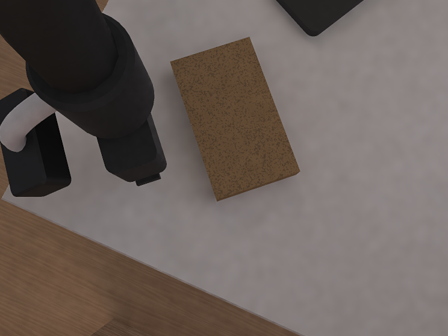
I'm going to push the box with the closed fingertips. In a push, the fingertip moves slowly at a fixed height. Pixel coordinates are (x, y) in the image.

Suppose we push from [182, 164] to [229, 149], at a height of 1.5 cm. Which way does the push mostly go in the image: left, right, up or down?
right

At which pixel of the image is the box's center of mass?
[233, 118]

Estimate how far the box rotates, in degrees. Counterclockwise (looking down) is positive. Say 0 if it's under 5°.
16
